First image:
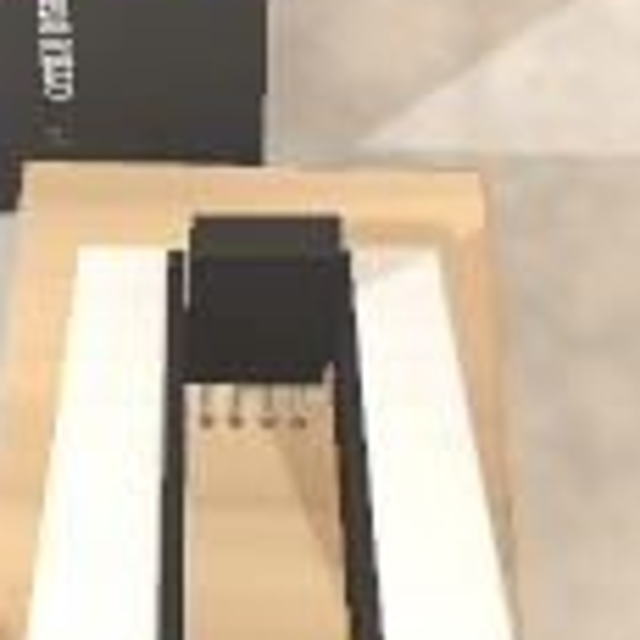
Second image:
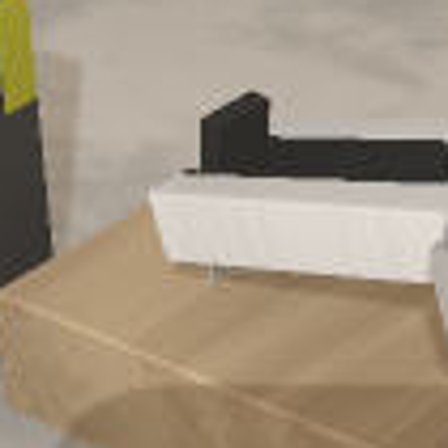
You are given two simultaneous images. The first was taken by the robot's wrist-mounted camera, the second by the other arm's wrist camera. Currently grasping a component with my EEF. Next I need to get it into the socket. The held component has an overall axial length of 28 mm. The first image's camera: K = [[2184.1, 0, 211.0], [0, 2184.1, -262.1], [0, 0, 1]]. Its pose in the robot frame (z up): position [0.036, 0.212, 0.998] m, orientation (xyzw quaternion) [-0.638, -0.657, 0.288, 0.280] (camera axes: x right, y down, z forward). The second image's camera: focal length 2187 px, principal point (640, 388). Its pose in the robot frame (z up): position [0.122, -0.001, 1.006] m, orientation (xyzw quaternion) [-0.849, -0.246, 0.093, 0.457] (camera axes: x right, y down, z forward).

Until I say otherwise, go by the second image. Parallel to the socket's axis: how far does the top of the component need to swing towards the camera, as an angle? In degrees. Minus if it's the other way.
-1.8
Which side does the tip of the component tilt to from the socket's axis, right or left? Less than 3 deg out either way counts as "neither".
left
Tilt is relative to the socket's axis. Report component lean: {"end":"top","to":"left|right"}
{"end":"top","to":"right"}
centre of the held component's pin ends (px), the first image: (251, 406)
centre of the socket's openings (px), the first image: (253, 420)
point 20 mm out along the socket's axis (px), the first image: (256, 286)
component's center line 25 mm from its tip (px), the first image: (264, 255)
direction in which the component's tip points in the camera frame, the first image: [-0.03, 0.68, 0.74]
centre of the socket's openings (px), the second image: (230, 284)
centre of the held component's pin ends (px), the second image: (228, 273)
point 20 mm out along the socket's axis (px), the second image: (224, 167)
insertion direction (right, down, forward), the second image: [-0.07, 0.82, 0.56]
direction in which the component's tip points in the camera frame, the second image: [-0.15, 0.81, 0.57]
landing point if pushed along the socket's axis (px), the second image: (228, 285)
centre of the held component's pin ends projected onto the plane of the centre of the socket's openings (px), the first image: (251, 419)
